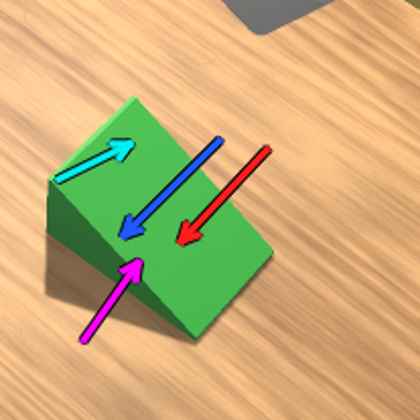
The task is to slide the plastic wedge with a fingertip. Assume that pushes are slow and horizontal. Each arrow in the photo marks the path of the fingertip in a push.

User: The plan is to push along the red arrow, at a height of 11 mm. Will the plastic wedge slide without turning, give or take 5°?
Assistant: No.
